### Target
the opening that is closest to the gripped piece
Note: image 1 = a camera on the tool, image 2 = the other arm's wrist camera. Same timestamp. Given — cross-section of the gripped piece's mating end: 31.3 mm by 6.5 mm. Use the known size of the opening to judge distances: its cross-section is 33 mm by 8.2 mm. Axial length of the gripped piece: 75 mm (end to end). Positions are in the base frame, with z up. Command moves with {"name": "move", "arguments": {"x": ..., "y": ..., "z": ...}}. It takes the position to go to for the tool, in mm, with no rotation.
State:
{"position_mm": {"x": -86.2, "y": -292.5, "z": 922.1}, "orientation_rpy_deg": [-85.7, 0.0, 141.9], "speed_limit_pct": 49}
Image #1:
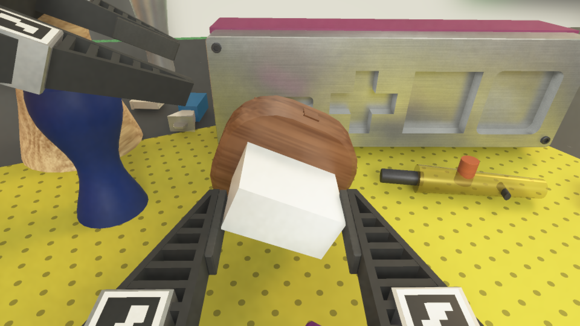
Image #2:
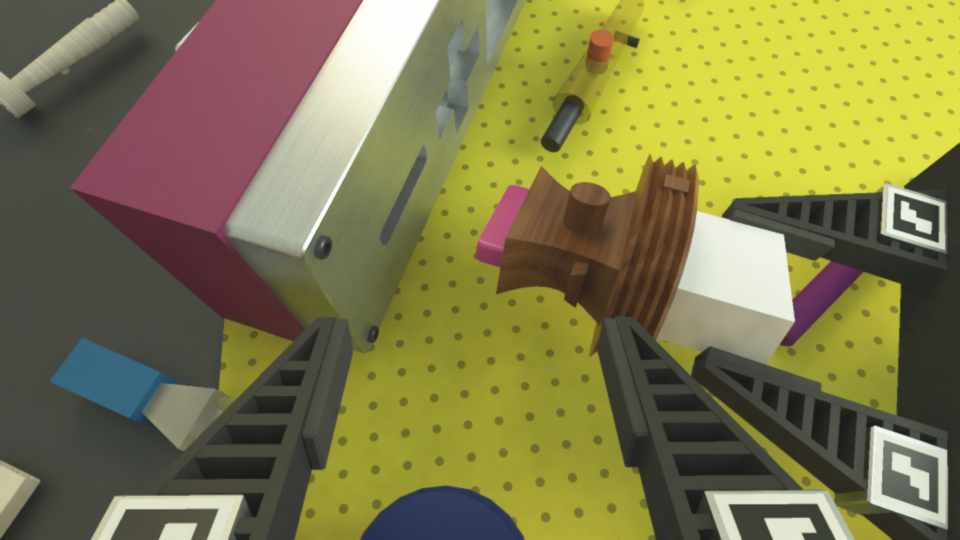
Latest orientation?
[-85.7, 0.0, 141.9]
